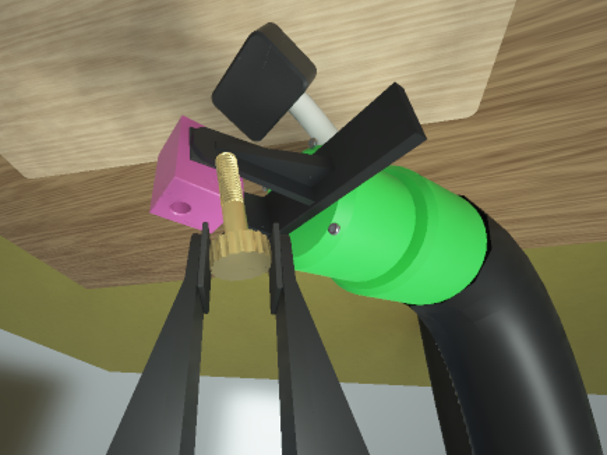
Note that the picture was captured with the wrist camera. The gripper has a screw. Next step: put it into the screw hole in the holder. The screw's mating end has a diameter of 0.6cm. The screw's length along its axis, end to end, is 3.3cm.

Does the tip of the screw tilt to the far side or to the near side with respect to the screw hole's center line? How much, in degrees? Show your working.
Tip at [225, 159]
30 mm back along its center line: [239, 254]
If it were straight, that would be at [224, 255]
The difference has a component of 1.4 px to the near side
At about 2.15 px/mm, that's 1.4 / 2.15 = 0.7 mm
Its tail end leans asin(0.7 / 30) = 1° that way, so its tip points to the far side
So: 1 deg to the far side
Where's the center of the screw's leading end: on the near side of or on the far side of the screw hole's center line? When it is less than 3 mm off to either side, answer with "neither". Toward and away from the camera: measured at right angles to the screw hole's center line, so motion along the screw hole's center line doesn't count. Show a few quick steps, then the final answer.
Tip at [225, 159], screw hole at [180, 208]
Gap along the axis ≈ 2.6 mm
Pushed straight in, it lands at [226, 153]
Its miss has a component of 58.8 px to the near side
Scale that way ≈ 2.12 px/mm
Offset = 58.8 / 2.12 = 27.7 mm
So: near side
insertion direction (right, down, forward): [0.00, -0.87, 0.49]
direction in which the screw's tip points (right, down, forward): [-0.12, -0.86, 0.50]
